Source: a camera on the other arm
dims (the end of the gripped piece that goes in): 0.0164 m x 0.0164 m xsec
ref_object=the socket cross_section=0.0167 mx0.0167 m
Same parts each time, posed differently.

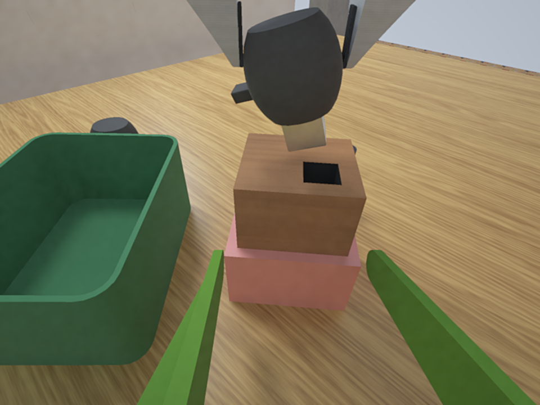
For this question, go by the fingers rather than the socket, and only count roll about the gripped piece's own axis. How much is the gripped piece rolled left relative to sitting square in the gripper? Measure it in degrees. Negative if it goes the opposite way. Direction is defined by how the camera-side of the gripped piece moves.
11
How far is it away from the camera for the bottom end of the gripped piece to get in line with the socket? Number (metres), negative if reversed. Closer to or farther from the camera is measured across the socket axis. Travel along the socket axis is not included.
-0.0071
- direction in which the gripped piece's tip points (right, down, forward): [0.26, 0.75, 0.61]
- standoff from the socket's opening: 0.0117 m

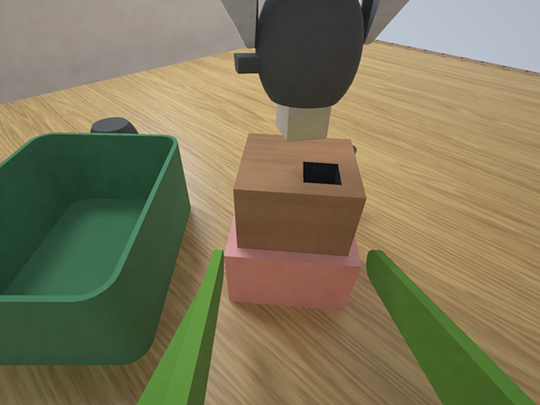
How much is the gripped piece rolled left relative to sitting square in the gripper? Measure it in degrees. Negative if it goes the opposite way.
0
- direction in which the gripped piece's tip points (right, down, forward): [-0.03, 0.82, 0.57]
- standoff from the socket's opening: 0.0191 m

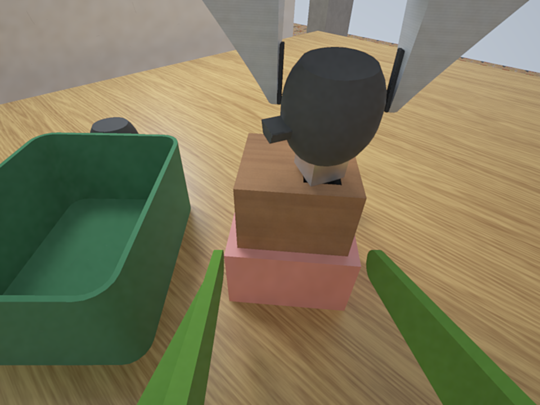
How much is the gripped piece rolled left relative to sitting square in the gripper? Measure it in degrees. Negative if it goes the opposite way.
-29
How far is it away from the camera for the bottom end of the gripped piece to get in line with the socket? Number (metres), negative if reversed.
0.0010
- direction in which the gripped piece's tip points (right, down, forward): [-0.02, 0.66, 0.75]
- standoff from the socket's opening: 0.0015 m

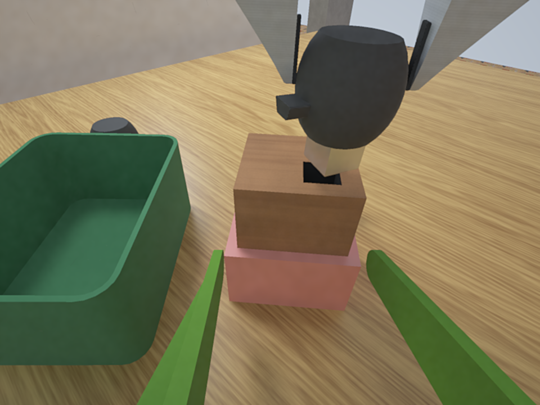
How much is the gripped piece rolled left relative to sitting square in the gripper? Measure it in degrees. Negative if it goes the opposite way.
-29
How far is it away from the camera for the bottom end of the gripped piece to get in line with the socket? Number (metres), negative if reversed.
0.0049
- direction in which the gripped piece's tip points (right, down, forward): [-0.07, 0.75, 0.66]
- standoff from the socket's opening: 0.0092 m

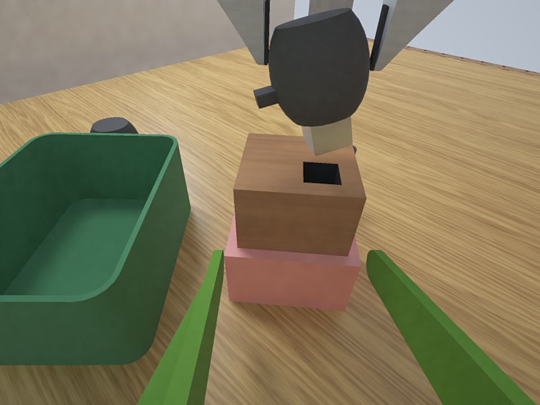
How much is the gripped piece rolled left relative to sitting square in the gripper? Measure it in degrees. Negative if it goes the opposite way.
-15
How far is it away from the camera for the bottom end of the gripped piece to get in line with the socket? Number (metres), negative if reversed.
-0.0048
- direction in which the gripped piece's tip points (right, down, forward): [0.23, 0.79, 0.57]
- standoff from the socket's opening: 0.0123 m

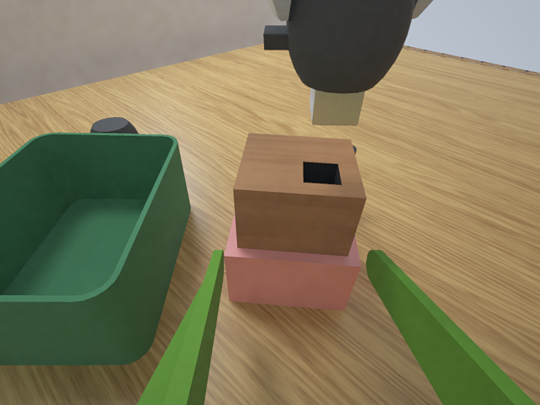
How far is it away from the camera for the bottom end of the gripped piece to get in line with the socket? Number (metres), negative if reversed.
0.0023
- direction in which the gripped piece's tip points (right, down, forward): [0.01, 0.72, 0.69]
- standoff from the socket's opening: 0.0284 m

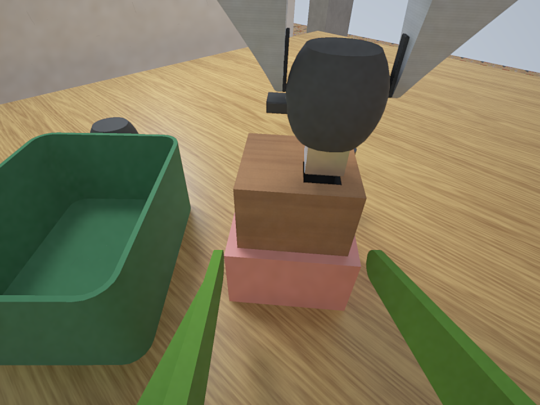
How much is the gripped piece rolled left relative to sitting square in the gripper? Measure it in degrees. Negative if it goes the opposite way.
0
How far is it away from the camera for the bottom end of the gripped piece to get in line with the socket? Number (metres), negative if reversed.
0.0000
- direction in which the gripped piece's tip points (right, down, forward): [-0.03, 0.75, 0.66]
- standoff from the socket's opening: 0.0044 m

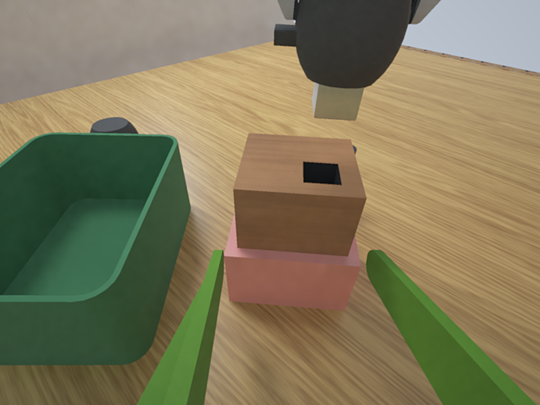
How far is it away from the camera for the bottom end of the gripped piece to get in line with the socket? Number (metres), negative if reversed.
-0.0072
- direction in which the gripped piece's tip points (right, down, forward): [-0.04, 0.75, 0.66]
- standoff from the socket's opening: 0.0261 m
